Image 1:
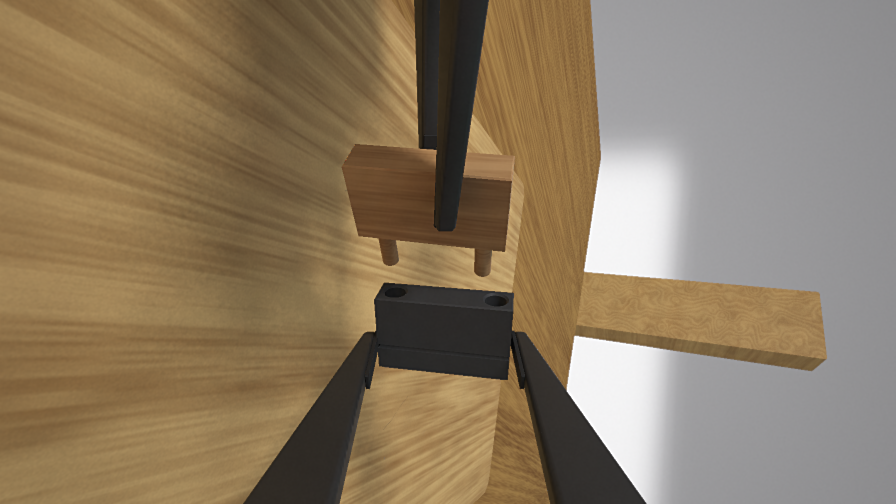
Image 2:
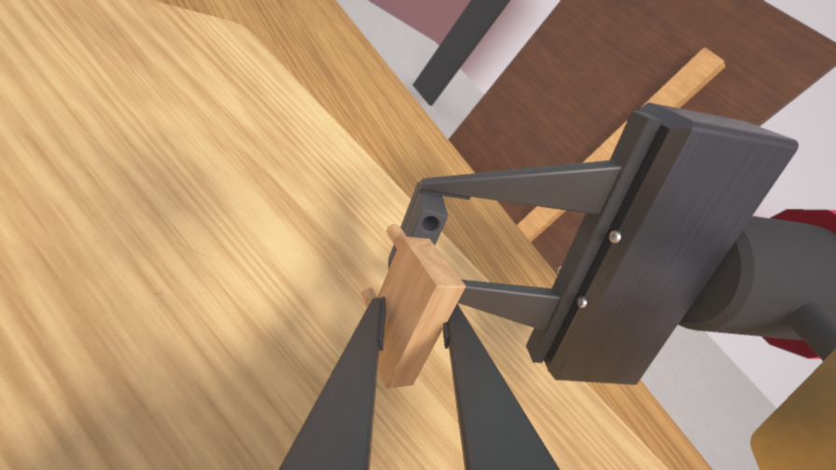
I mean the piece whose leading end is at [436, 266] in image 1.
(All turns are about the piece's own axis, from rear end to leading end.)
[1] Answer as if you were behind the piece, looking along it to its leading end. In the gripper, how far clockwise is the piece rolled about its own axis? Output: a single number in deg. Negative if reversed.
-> +24
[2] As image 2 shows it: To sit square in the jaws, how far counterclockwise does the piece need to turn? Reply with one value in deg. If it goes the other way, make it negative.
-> +24
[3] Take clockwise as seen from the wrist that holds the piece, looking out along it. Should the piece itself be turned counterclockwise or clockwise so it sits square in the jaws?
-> Counterclockwise
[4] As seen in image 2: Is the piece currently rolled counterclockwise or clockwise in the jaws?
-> Clockwise
